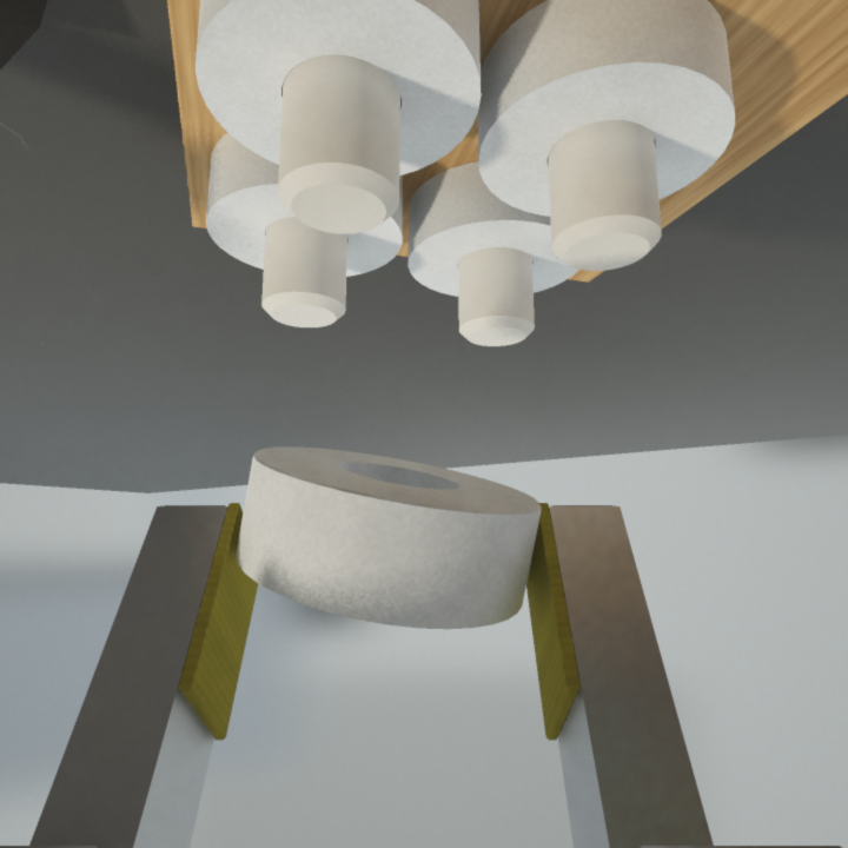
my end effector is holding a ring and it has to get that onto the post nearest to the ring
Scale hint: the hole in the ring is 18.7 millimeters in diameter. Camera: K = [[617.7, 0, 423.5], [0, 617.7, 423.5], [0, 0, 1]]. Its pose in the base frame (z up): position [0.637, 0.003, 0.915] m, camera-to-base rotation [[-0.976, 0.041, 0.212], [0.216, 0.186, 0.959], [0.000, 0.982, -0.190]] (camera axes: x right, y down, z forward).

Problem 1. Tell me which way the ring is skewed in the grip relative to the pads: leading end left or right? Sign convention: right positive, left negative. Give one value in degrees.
11
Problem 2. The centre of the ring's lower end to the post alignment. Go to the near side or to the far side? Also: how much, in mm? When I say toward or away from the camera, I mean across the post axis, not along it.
near side, 7.4 mm
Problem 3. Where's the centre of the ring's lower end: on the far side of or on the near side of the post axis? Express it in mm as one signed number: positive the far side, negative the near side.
7.4
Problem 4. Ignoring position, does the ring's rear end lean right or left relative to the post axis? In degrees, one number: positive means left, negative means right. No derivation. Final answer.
9
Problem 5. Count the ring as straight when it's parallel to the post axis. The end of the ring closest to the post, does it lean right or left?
It leans right.
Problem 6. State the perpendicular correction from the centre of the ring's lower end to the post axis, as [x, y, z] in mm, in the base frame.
[7.2, -10.0, 0.0]
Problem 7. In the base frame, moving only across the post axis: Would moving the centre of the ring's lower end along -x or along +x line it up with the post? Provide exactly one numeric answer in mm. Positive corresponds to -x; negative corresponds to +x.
-7.2
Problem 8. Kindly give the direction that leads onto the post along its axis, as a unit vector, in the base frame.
[0.00, 0.00, -1.00]
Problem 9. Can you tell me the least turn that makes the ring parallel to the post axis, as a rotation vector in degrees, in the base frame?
[11, -13, 0]
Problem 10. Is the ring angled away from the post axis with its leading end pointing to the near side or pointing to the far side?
near side
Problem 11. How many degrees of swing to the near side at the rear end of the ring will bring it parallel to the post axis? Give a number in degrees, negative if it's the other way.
15
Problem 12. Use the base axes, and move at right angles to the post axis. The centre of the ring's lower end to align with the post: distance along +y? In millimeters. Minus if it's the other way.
-10.0
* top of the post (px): x=339, y=210
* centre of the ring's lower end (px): x=399, y=475
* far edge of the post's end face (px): x=340, y=233
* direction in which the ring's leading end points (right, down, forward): [0.18, -0.98, -0.05]
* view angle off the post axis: 60°
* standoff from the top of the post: 39.3 mm
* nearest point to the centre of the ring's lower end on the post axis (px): x=331, y=468
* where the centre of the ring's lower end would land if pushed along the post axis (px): x=401, y=237
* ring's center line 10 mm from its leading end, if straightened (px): x=398, y=541
